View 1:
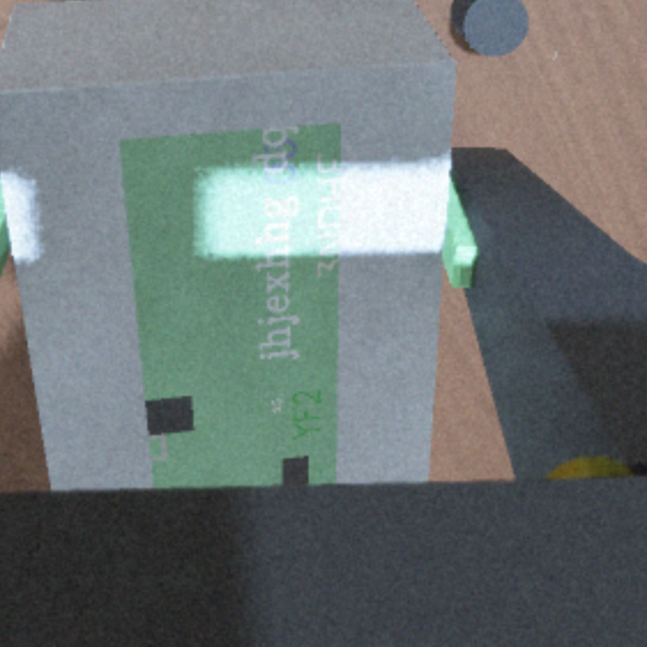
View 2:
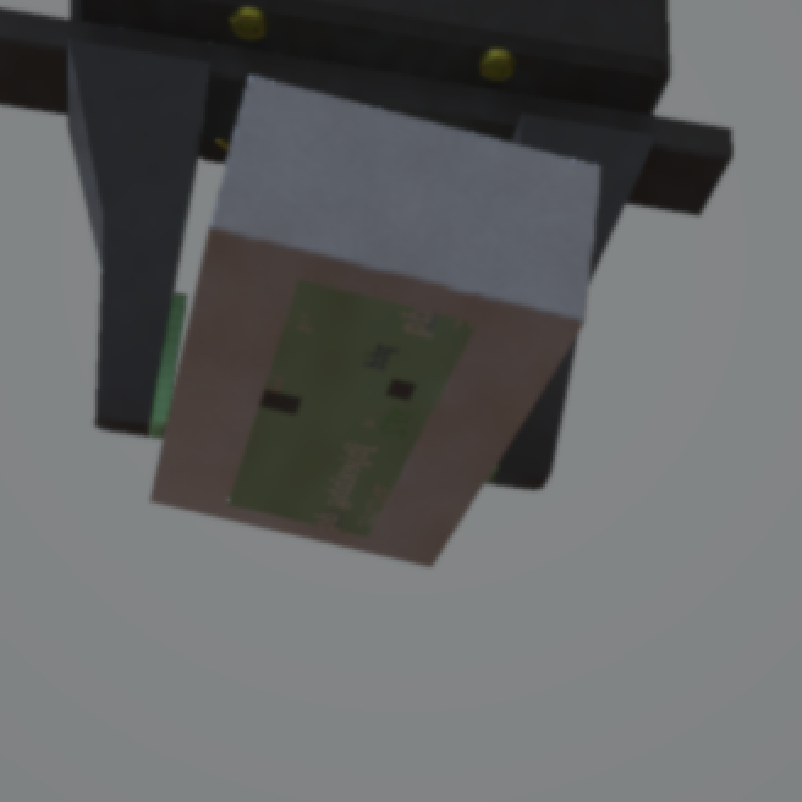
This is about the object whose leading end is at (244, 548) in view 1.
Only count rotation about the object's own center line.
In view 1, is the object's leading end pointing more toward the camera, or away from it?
away

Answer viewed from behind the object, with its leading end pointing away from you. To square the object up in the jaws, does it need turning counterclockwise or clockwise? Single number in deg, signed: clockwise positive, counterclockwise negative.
4.8

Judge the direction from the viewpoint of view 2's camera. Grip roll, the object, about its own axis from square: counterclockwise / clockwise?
clockwise

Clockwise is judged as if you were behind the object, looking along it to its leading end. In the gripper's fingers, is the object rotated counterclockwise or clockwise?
counterclockwise
